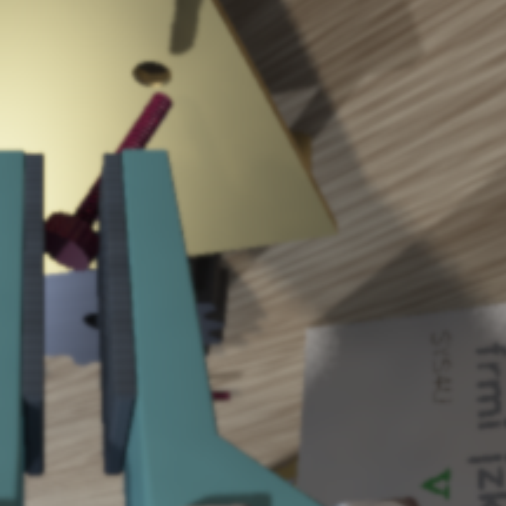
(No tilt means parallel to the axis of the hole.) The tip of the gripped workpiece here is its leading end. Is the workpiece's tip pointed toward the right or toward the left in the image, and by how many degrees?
Toward the right, 21°
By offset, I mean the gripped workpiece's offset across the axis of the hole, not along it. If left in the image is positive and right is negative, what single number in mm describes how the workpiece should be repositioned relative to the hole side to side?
+1.8 mm
